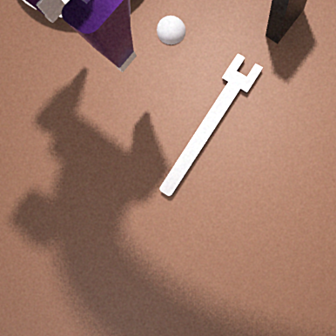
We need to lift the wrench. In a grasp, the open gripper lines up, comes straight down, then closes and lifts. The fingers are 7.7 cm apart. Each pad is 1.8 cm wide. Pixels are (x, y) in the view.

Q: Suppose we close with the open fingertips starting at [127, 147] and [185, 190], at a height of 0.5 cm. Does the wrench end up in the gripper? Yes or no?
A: Yes
